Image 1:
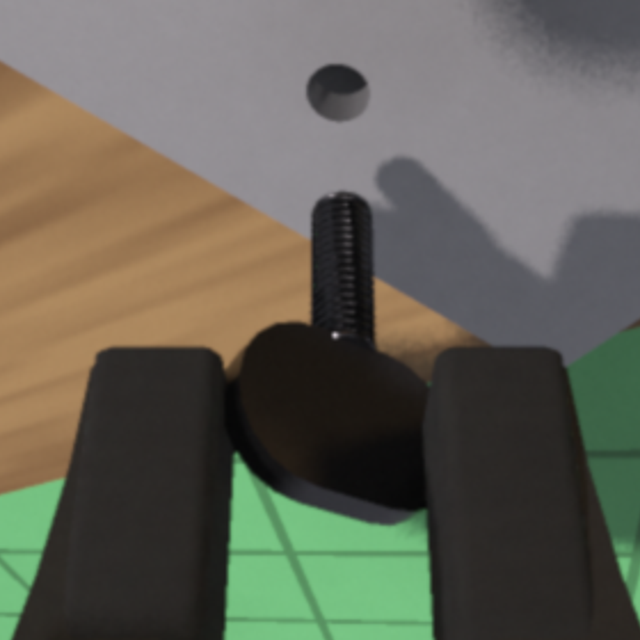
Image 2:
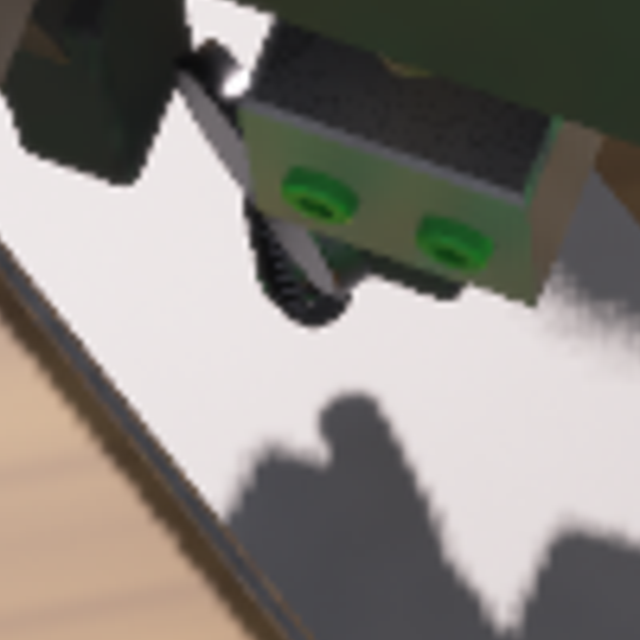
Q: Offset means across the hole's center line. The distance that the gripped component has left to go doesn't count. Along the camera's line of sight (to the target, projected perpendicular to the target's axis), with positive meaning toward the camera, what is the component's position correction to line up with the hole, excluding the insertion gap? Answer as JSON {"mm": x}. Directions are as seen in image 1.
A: {"mm": 3.3}

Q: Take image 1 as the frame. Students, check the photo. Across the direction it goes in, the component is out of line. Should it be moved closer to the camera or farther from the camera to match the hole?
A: Closer

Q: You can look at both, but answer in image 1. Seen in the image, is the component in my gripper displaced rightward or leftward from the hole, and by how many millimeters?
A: Rightward, 1.7 mm

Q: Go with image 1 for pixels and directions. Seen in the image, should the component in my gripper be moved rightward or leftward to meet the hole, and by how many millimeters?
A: Leftward, 1.7 mm

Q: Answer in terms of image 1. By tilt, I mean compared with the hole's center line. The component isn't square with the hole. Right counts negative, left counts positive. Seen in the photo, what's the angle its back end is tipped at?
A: -6°

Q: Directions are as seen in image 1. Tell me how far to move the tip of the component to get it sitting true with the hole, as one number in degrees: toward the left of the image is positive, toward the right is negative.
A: -6°

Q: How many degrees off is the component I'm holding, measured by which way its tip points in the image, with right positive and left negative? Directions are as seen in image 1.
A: -6°

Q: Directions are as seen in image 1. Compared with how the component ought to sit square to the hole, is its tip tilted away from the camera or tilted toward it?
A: Toward it
